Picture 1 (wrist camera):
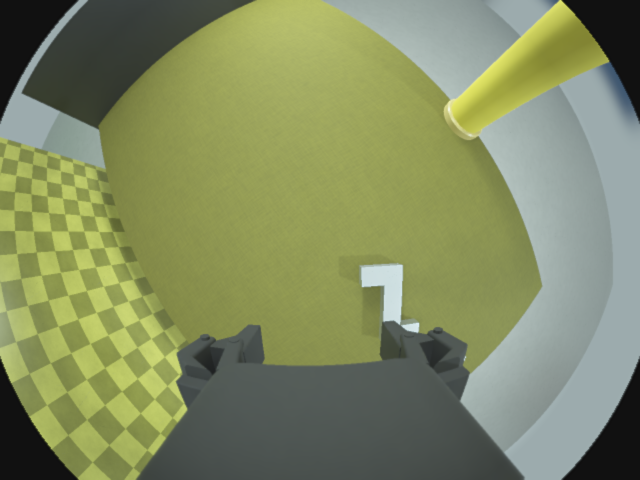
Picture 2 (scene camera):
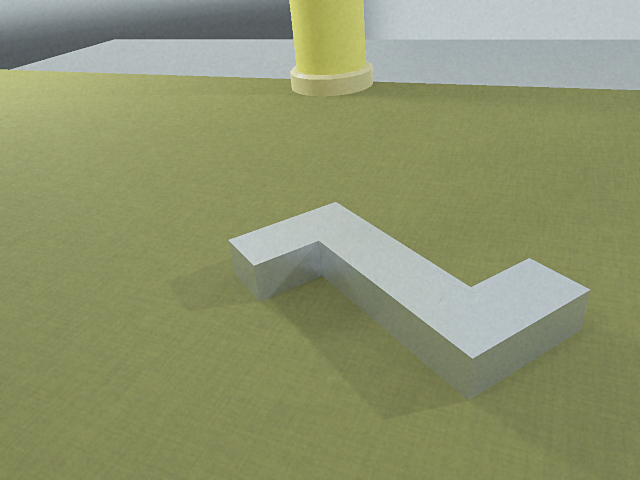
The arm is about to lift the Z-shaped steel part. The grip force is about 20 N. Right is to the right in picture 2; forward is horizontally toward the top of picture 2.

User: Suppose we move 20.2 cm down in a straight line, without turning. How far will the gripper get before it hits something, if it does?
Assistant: All the way
